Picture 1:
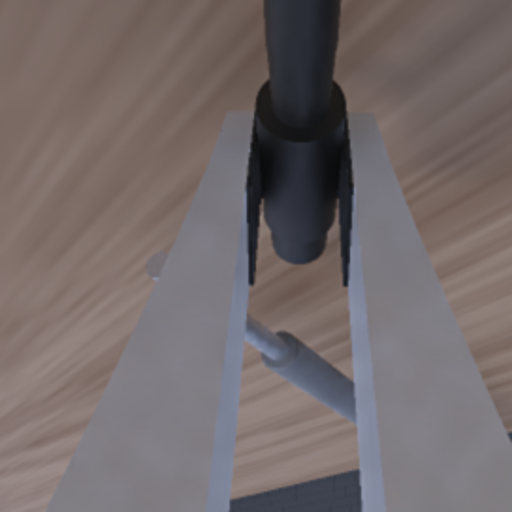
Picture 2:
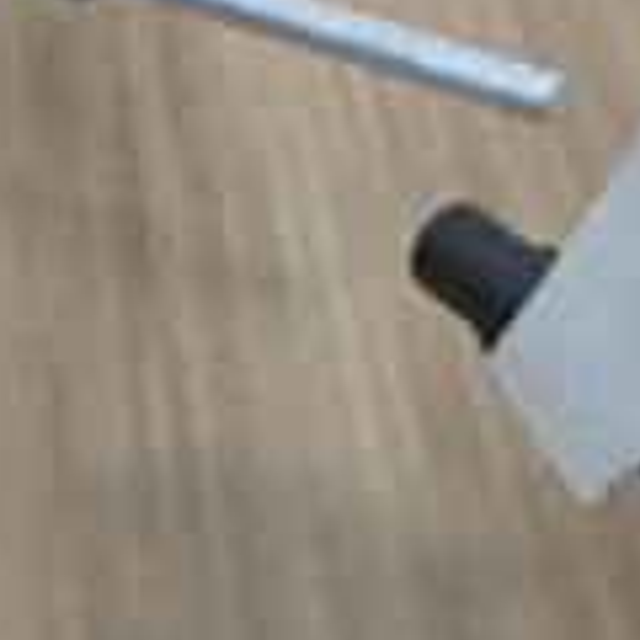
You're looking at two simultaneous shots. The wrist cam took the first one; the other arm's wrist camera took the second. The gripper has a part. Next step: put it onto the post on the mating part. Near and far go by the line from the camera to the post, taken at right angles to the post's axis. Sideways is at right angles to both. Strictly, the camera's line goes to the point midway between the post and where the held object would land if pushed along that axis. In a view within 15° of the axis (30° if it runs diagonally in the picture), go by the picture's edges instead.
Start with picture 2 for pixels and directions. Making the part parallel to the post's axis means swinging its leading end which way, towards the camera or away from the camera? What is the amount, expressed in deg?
18° towards
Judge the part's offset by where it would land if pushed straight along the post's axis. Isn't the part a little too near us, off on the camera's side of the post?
Yes
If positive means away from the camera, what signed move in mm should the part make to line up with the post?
+23 mm
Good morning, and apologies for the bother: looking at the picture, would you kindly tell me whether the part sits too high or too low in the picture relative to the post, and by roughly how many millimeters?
Too low, by 16 mm
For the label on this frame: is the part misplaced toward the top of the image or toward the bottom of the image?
Bottom
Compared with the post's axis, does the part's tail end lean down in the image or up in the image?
Down
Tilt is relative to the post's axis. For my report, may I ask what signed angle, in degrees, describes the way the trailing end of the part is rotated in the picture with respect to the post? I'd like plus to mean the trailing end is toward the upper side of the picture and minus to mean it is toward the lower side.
-13°
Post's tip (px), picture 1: (158, 264)
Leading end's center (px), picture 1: (299, 240)
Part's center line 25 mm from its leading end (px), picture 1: (300, 162)
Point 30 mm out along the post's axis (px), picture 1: (54, 191)
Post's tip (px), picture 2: (557, 103)
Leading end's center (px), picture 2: (445, 244)
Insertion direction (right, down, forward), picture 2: [-0.89, -0.36, 0.28]
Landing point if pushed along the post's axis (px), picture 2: (428, 238)
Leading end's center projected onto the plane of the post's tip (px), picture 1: (303, 244)
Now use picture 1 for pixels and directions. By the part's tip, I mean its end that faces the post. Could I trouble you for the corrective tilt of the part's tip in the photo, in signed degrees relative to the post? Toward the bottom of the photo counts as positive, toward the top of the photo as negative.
-16°
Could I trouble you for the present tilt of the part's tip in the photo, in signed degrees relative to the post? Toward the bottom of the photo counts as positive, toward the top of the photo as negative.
+16°
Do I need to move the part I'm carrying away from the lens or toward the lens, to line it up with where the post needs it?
I need to move it away from the lens.
